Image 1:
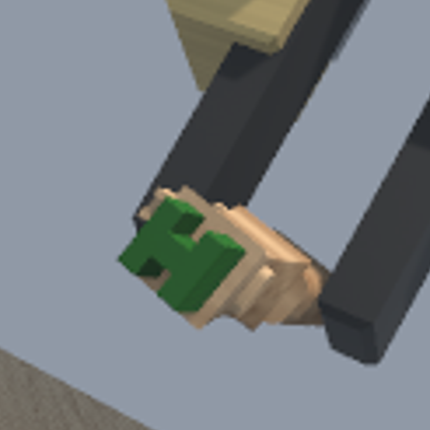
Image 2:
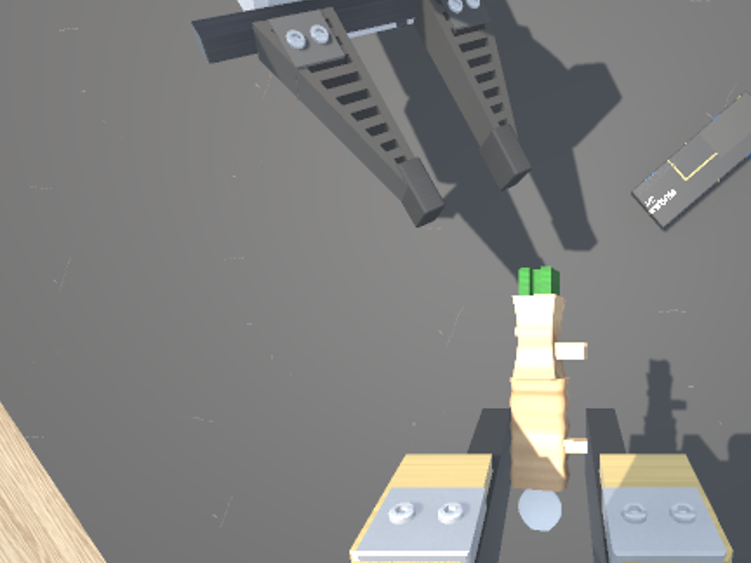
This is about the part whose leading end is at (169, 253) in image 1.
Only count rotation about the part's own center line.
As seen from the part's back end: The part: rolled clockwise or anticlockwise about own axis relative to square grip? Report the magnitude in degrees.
Anticlockwise, 15 deg
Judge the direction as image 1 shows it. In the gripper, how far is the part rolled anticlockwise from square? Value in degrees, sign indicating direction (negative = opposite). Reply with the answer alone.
-15
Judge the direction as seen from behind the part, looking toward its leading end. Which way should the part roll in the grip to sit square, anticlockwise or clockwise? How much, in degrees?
Clockwise, 15 deg
